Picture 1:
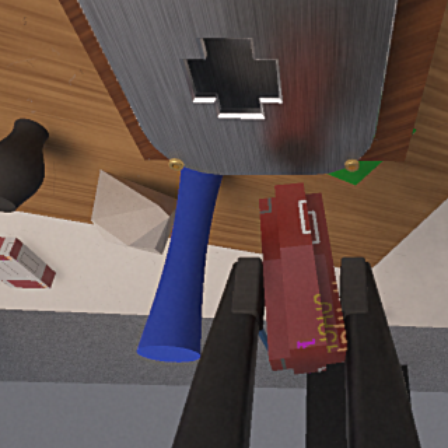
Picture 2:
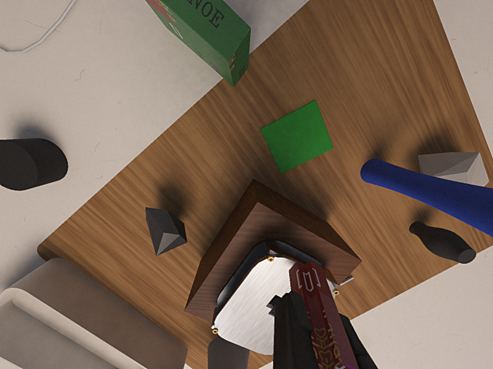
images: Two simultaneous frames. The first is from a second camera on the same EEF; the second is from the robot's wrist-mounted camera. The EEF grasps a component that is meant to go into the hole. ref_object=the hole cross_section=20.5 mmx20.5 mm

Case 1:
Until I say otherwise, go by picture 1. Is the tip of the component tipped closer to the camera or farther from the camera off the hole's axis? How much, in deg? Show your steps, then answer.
Tip at [291, 204]
30 mm back along its center line: [301, 294]
If it were straight, that would be at [286, 299]
The difference has a component of 4.3 px closer to the camera
At about 1.57 px/mm, that's 4.3 / 1.57 = 2.7 mm
Its tail end leans asin(2.7 / 30) = 5° that way, so its tip points farther from the camera
Final answer: 5° farther
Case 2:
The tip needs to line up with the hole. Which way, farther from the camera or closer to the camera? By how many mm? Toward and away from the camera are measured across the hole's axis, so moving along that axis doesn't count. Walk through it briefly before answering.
Picture 1: tip at [291, 204], hole at [233, 81]
Picture 2: tip at [306, 273], hole at [283, 306]
Let g be the gap along the axis, d the offset away from picture 1's camera, and s the offset to the right in picture 1
s ≈ 17.5 mm
In picture 1 it looks 29.4 mm out along the axis: 0.64 g + 0.76 d - 0.1 s = 29.4
In picture 2 it looks -13.3 mm out along the axis: 0.79 g - 0.36 d - 0.5 s = -13.3
Solving: g = 9.3 mm, d = 33.1 mm
Final answer: 33.1 mm closer
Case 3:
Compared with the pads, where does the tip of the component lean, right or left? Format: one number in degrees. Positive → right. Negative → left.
-7
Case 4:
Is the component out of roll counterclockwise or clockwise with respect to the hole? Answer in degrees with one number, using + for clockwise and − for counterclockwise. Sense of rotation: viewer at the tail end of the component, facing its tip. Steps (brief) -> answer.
Across its tip, its midline runs from [260, 207] to [321, 201]
Matched to the hole, that would run from [260, 207] to [321, 201]
So it's rolled about 0°
Final answer: 0
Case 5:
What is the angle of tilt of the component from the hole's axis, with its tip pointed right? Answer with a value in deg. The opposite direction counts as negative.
-7
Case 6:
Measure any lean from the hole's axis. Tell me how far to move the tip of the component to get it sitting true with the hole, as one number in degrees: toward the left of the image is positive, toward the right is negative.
-7°
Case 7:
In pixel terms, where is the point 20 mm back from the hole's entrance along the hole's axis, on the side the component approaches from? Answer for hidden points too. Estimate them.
[223, 146]
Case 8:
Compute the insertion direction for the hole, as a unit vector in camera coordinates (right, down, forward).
[0.00, -0.87, 0.49]
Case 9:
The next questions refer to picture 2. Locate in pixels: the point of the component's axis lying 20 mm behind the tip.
[313, 306]
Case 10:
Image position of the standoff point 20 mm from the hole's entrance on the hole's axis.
[291, 339]
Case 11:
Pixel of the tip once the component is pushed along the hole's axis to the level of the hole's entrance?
[301, 262]
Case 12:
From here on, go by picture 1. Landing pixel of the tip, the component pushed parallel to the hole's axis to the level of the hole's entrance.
[292, 179]
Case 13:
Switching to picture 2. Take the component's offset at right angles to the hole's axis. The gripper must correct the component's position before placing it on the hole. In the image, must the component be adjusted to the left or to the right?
To the left
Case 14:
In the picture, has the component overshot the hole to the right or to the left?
It has overshot to the right.
